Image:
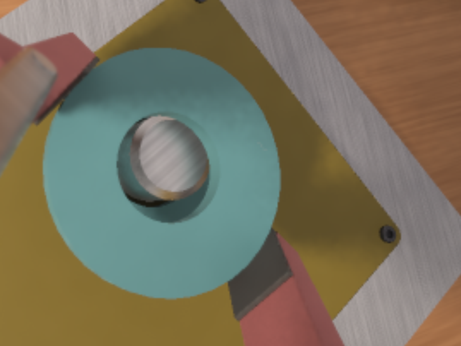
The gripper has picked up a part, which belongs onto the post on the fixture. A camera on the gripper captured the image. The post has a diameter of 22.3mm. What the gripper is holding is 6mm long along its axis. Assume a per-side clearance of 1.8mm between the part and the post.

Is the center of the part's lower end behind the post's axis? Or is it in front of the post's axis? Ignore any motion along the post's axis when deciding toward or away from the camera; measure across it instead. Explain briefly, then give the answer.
Leading end at (161, 168), post at (173, 155)
Gap along the axis ≈ 4.9 mm
Pushed straight on, it lands at (154, 169)
Its miss has a component of 22.0 px toward the viewer
Scale that way ≈ 3.7 px/mm
Offset = 22.0 / 3.7 = 5.9 mm
Answer: in front
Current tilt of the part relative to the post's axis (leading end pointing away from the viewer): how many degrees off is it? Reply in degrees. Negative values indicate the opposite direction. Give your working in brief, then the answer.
If it were straight, the part would be seen about 20° from end-on
It's seen about 21° from end-on
Its back end leans 21 - 20 = 1° away from the viewer, so its leading end points toward the viewer
Answer: -1
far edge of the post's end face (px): (205, 148)
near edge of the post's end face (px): (140, 162)
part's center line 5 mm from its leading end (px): (168, 166)
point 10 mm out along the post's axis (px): (188, 151)
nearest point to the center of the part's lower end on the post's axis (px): (181, 153)
